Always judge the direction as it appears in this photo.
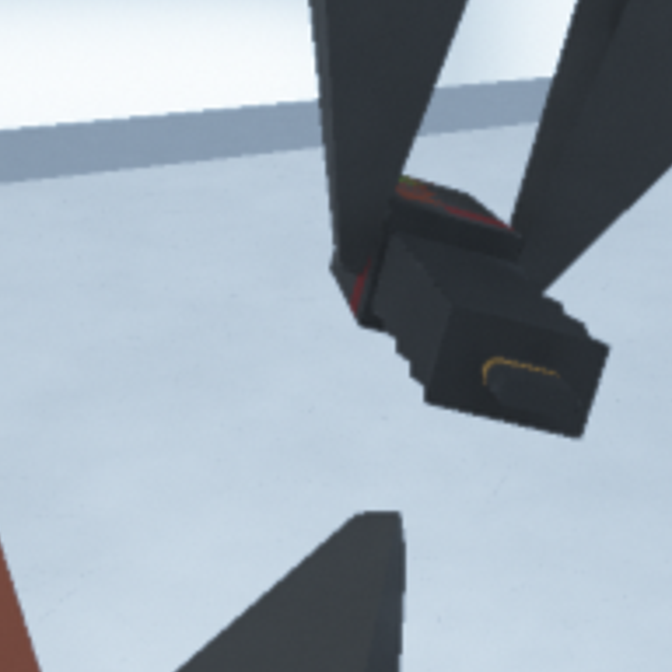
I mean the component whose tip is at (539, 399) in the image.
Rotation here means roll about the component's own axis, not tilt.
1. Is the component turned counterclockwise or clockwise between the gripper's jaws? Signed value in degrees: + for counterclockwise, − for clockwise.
4
